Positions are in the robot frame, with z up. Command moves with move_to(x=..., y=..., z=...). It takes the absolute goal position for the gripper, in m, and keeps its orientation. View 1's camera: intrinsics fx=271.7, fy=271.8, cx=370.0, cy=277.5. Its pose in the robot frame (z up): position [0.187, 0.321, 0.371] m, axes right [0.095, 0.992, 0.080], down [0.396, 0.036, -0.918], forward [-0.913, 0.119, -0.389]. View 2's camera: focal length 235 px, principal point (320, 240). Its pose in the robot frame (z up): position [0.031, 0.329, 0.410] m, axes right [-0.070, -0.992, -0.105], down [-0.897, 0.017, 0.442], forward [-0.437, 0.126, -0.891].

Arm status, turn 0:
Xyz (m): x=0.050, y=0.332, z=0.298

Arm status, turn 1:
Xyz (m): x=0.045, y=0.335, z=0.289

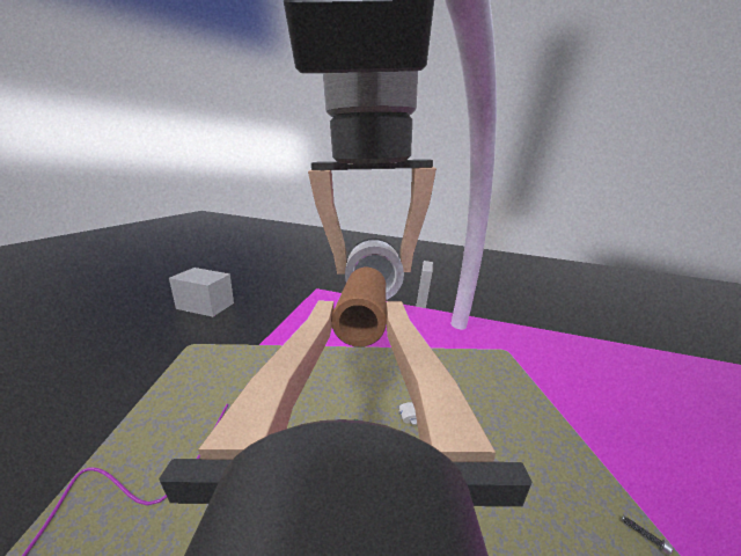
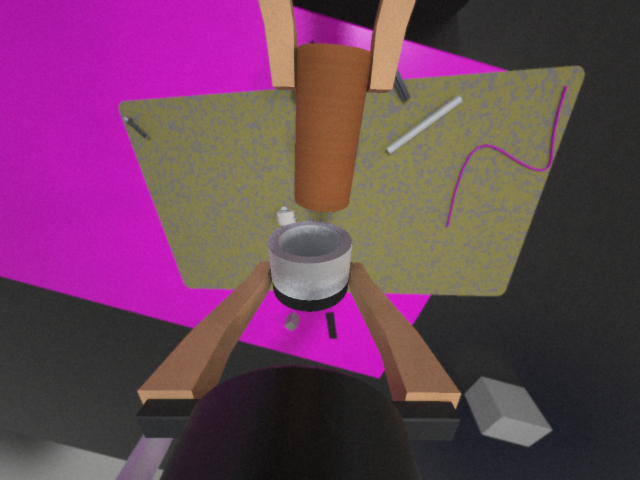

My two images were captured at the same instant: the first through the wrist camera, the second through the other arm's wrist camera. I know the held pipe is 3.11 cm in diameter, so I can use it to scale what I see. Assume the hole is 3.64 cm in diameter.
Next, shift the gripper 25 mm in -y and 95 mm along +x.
move_to(x=0.140, y=0.310, z=0.289)

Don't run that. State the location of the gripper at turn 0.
x=0.050, y=0.332, z=0.298
